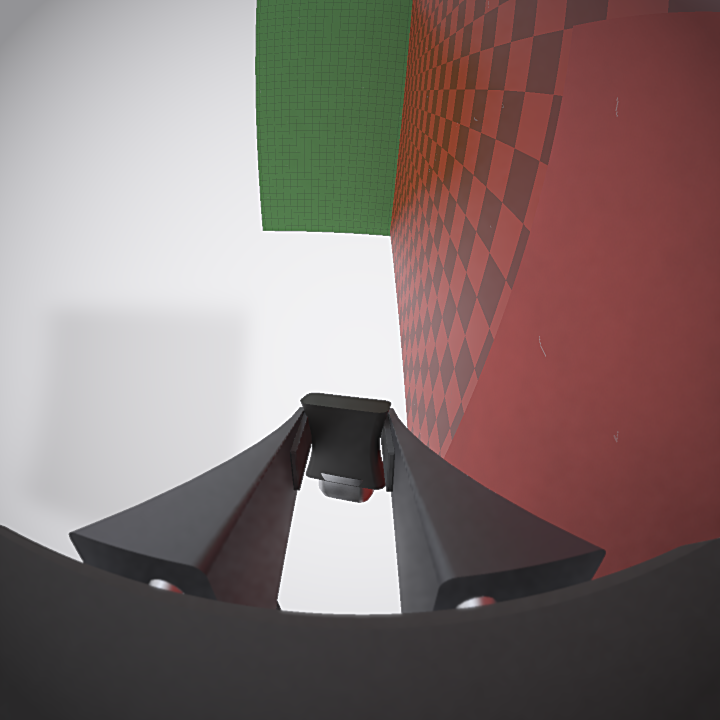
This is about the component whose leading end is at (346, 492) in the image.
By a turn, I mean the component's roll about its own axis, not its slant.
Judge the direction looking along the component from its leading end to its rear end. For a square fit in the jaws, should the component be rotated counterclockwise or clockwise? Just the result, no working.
clockwise
